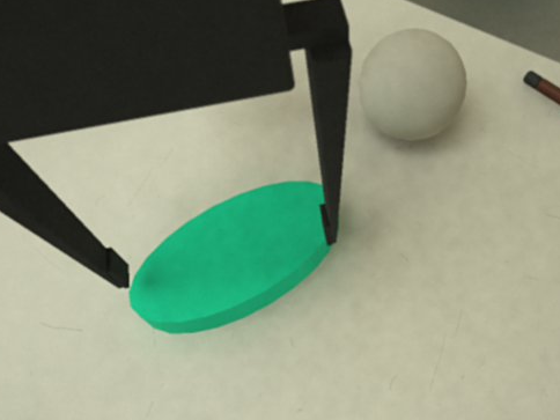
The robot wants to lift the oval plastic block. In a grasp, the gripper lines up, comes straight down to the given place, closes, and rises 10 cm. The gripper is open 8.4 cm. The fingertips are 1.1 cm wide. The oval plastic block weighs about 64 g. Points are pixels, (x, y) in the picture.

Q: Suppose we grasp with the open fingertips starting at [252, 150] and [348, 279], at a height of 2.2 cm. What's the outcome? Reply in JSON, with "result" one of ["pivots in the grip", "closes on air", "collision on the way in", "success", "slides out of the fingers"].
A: {"result": "closes on air"}
